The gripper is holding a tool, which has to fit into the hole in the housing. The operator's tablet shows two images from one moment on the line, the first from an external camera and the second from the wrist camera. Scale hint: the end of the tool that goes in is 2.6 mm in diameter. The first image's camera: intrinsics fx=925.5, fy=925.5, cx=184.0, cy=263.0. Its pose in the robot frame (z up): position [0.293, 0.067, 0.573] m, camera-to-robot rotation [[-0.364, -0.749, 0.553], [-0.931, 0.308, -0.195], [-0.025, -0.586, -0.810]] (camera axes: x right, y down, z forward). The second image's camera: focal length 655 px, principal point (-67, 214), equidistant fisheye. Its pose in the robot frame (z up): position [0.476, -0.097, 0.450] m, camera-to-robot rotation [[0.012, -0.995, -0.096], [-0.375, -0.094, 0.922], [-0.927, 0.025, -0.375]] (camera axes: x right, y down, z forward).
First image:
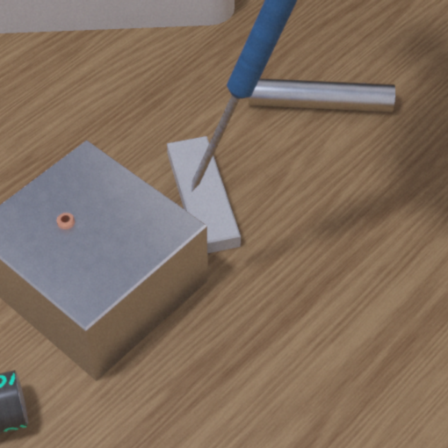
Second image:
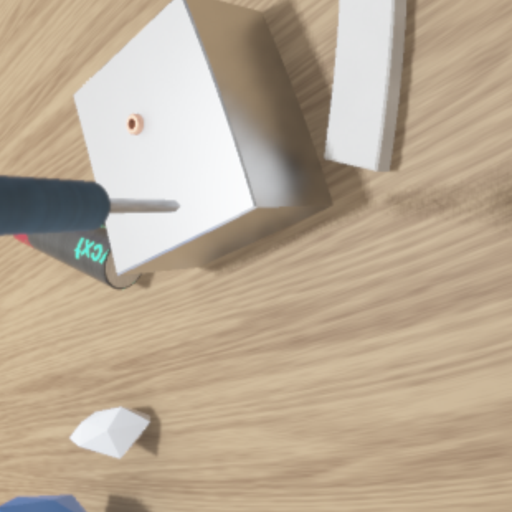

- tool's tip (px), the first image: (191, 191)
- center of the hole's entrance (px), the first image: (65, 218)
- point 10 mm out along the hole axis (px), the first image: (61, 199)
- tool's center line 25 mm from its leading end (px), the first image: (221, 127)
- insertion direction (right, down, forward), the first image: [0.02, 0.59, 0.81]
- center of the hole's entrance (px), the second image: (131, 124)
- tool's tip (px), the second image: (180, 206)
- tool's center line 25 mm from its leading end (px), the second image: (127, 205)
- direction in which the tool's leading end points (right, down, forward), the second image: [0.69, -0.01, 0.73]
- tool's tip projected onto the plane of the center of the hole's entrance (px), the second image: (233, 204)
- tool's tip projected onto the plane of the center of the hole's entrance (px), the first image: (192, 225)
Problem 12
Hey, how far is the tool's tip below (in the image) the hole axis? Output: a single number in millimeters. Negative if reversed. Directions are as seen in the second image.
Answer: +18.6
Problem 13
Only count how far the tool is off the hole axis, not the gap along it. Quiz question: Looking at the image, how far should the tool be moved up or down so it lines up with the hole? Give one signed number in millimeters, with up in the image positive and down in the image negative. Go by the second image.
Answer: +18.6 mm
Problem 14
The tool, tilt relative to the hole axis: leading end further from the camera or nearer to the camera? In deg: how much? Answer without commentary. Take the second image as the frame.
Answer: 24.6° further
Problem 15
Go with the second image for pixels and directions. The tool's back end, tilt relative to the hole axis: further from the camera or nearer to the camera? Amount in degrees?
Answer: 24.6° nearer
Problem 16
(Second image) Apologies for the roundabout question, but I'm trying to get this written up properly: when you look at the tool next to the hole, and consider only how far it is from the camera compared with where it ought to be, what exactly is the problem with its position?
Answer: It's too close to the camera
